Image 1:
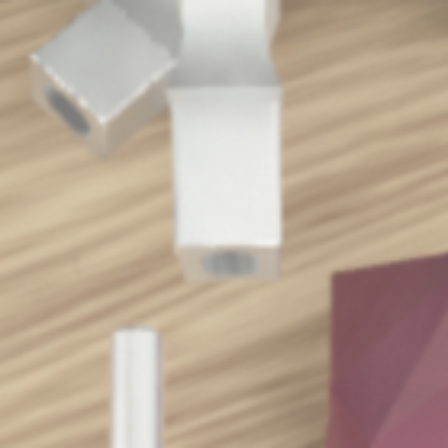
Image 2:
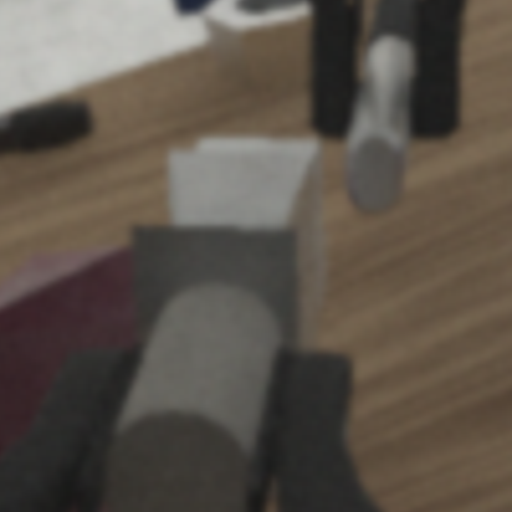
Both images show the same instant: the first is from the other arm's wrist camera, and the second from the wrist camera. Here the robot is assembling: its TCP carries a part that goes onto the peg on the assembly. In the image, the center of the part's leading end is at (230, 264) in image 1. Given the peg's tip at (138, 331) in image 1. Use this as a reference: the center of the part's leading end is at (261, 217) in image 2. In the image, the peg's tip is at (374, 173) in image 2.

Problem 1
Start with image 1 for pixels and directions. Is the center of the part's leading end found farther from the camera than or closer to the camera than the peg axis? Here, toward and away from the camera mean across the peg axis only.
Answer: Farther
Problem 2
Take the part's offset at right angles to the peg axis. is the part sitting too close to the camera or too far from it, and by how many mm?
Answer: too far from the camera, 1.5 mm
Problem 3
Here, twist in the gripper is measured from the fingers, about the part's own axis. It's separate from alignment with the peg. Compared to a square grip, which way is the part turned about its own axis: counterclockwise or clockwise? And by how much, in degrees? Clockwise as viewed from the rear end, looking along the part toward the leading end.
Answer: 0°
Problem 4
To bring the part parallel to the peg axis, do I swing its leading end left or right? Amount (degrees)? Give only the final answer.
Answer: Left, 1°
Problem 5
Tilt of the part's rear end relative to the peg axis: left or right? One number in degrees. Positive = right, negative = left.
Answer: -1
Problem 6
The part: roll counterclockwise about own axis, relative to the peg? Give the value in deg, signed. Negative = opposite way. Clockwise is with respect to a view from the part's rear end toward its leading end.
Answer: 0
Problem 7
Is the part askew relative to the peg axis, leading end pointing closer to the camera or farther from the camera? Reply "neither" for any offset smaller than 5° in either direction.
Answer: neither
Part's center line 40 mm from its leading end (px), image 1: (226, 12)
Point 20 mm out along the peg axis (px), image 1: (138, 202)
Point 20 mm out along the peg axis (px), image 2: (367, 221)
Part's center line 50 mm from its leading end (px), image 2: (214, 382)
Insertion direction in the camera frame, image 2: [0.03, -0.37, 0.93]
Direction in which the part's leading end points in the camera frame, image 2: [0.01, -0.38, 0.92]
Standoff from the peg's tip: 11.0 mm
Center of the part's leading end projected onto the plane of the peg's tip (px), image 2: (270, 191)
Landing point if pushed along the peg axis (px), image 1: (230, 335)
